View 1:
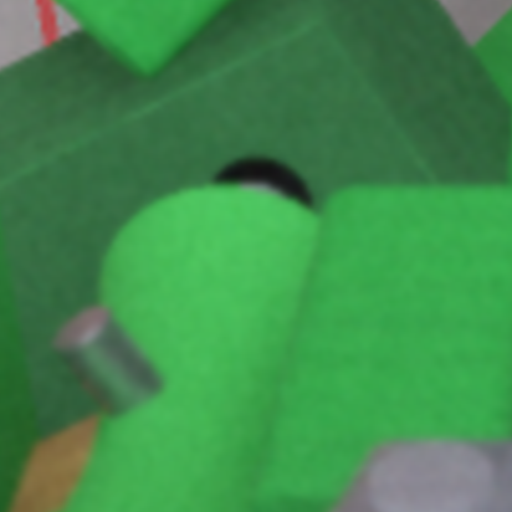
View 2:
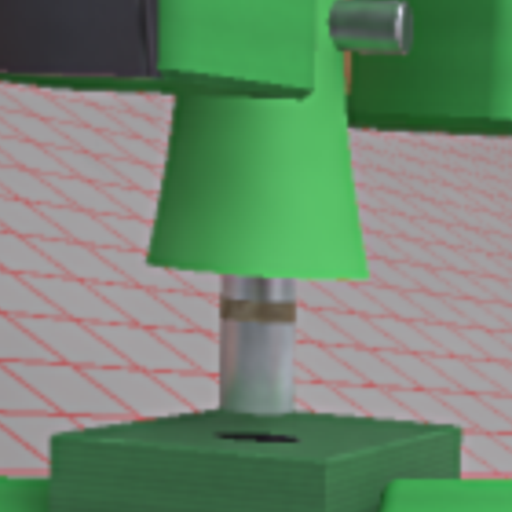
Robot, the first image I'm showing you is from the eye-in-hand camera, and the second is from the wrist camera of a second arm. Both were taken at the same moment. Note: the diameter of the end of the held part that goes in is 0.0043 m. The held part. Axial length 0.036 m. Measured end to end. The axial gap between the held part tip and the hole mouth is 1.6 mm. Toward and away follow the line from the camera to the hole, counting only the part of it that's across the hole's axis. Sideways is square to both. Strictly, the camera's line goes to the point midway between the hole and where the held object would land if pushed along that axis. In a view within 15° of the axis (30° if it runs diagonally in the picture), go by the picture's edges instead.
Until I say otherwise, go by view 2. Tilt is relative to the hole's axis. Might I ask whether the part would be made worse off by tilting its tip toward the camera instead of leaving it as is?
No
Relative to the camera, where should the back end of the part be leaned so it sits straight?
Away from the camera
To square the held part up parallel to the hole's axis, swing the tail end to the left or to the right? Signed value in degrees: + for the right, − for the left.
1
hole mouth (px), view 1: (260, 201)
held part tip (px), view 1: (256, 220)
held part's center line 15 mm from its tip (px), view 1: (218, 382)
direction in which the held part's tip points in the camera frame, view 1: [-0.08, -0.57, 0.82]
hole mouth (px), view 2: (257, 437)
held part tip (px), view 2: (256, 410)
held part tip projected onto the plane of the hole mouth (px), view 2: (256, 437)
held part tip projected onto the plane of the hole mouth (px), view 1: (260, 204)
